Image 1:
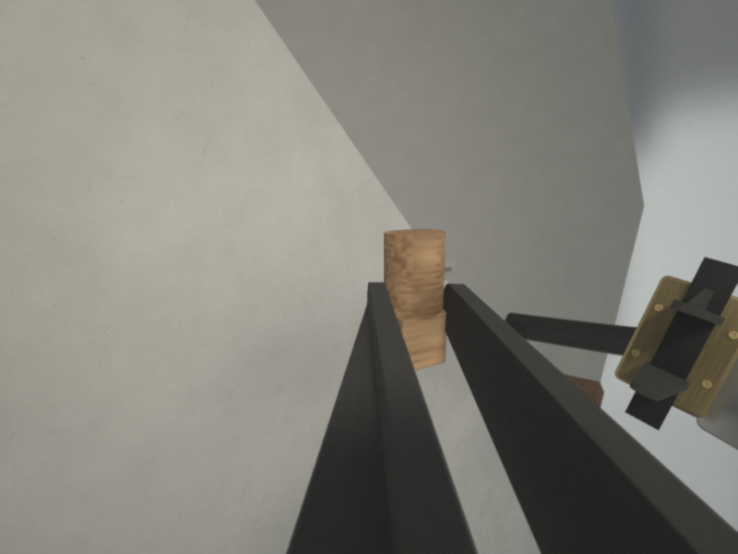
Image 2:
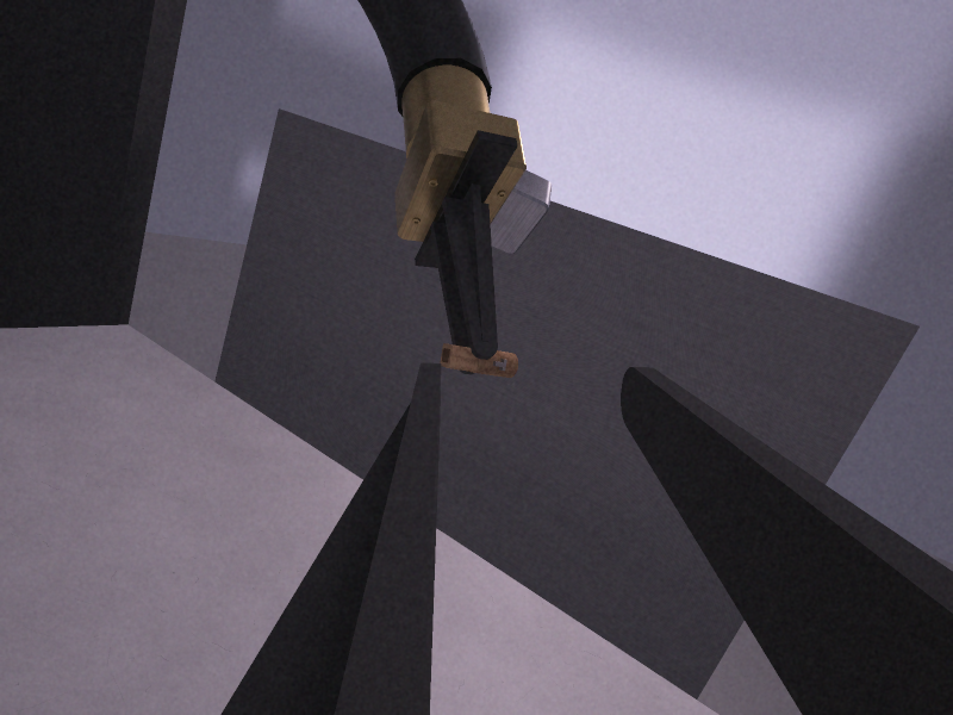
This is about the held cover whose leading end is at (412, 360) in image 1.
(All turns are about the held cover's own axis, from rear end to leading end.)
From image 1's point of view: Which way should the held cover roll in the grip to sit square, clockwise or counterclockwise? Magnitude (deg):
27° clockwise

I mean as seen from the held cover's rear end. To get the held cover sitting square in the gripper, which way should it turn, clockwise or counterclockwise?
Clockwise

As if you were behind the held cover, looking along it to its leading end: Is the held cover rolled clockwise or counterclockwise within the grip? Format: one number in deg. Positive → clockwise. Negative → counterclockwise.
-27
